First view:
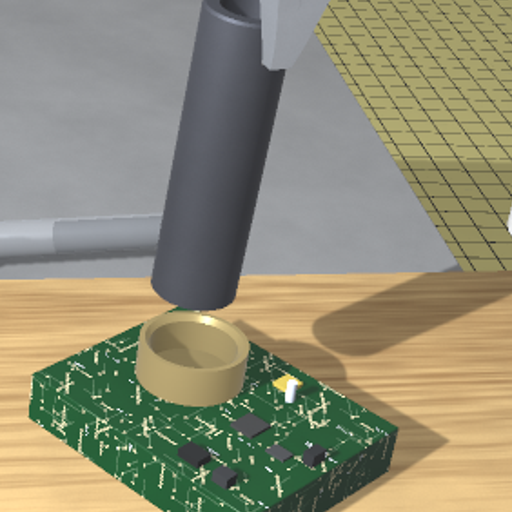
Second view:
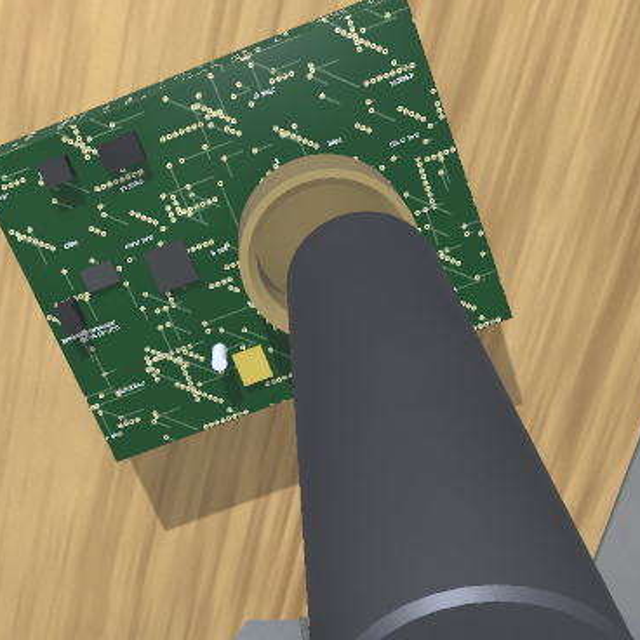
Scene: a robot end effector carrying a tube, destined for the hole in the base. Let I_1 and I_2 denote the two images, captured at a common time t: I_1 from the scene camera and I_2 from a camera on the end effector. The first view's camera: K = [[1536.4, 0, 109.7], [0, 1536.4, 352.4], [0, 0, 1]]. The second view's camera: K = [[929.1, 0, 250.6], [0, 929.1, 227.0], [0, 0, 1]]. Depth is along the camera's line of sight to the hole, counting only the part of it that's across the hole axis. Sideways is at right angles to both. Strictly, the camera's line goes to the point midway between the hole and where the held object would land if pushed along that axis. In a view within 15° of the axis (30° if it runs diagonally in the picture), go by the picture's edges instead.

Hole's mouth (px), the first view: [194, 340]
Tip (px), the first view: [193, 287]
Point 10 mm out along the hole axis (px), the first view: [198, 317]
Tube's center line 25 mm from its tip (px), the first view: [205, 227]
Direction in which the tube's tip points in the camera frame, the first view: [-0.14, 0.82, 0.56]
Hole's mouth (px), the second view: [330, 257]
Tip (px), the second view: [363, 285]
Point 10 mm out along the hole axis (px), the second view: [335, 273]
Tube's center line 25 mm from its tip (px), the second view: [378, 339]
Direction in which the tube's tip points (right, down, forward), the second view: [0.01, -0.32, 0.95]
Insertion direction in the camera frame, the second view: [-0.02, -0.29, 0.96]
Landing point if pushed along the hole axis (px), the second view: [351, 253]
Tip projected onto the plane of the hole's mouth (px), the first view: [186, 334]
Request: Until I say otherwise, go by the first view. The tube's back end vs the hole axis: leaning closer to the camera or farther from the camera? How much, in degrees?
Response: 1 deg closer
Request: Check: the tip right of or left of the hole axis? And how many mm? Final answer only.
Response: 3.2 mm left
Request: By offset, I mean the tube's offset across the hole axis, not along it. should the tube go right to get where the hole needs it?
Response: yes
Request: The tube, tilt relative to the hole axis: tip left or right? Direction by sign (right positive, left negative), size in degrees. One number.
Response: -3
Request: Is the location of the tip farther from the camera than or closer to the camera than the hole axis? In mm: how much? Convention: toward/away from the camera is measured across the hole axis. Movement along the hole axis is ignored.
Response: 3.4 mm farther
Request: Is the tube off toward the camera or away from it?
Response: away
